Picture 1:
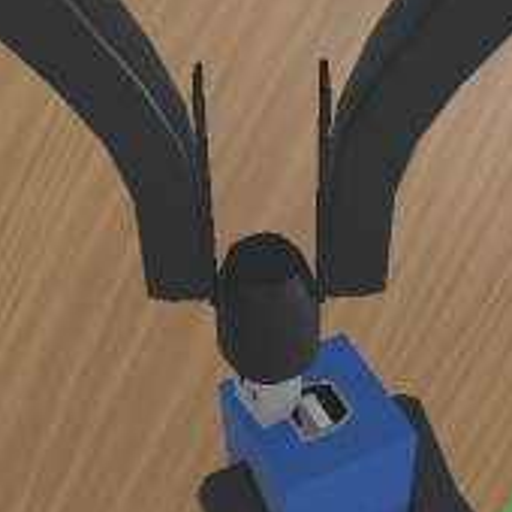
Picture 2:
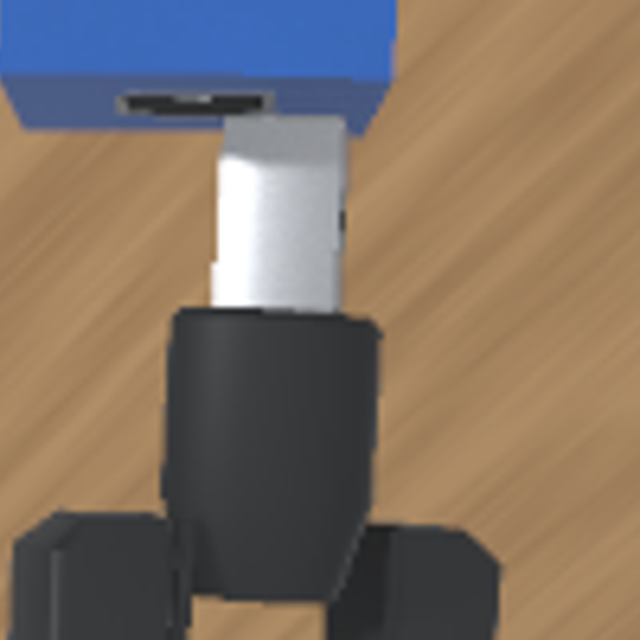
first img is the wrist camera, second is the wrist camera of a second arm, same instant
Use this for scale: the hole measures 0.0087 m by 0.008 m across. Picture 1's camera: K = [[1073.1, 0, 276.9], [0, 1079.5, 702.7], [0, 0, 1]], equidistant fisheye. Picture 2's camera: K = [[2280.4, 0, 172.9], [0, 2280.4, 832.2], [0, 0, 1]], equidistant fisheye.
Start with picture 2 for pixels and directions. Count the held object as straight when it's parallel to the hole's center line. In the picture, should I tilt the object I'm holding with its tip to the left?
Yes
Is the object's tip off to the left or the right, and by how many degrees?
The right, 2°
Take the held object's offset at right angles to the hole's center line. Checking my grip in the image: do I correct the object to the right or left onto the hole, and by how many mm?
Left, 6 mm
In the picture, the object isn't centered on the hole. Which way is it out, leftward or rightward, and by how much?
Rightward, 6 mm
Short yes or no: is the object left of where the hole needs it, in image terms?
No
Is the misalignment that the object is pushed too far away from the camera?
Yes
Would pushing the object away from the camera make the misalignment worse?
Yes
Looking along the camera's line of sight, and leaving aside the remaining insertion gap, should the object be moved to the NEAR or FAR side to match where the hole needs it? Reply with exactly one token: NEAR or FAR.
NEAR
